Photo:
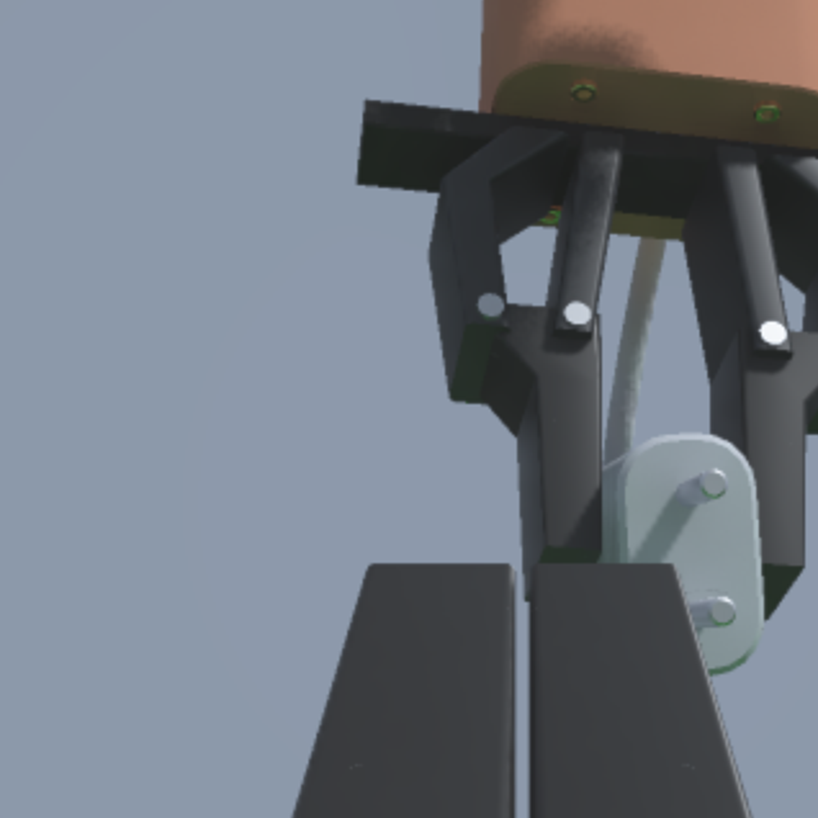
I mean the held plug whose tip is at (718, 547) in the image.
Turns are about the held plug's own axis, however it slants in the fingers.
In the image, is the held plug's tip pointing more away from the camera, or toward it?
toward
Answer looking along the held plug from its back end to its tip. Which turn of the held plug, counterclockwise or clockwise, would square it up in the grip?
counterclockwise
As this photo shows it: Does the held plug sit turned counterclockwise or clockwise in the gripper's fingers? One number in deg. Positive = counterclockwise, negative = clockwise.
7
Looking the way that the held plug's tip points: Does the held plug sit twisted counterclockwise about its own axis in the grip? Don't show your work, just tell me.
no
